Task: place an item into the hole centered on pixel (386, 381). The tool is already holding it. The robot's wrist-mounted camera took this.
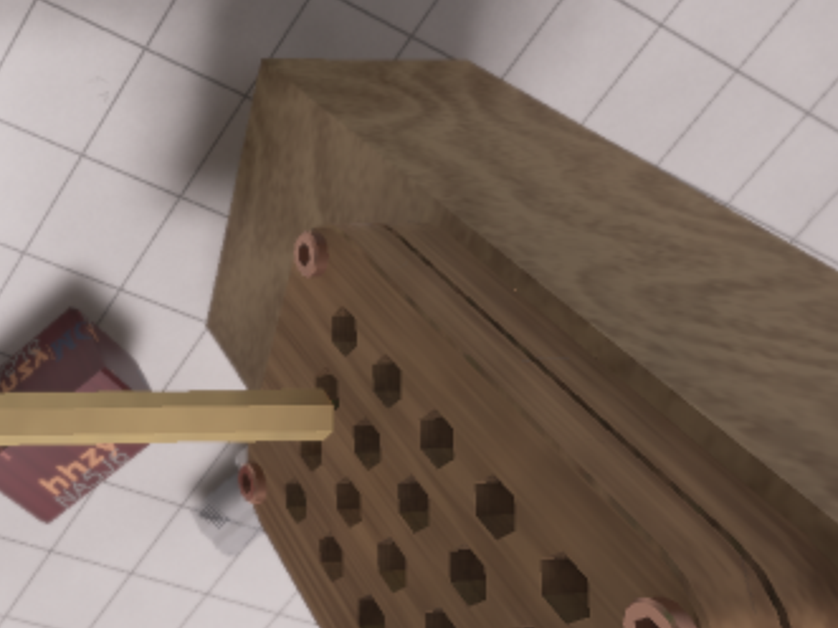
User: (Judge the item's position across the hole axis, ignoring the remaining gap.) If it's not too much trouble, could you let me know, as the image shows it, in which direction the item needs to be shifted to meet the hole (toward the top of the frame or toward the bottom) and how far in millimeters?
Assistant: Toward the top of the frame, 3.5 mm
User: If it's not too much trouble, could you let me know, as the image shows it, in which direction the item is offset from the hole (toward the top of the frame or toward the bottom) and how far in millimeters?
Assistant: Toward the bottom of the frame, 3.5 mm
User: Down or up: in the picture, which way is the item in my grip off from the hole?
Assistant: down
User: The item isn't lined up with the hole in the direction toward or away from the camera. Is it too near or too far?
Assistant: Too far
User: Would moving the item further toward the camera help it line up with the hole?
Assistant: Yes
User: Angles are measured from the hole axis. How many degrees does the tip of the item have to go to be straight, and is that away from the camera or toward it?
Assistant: 5°, away from the camera
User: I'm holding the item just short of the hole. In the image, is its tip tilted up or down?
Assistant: Down
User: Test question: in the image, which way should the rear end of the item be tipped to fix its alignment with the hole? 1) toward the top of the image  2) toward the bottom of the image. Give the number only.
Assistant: 2
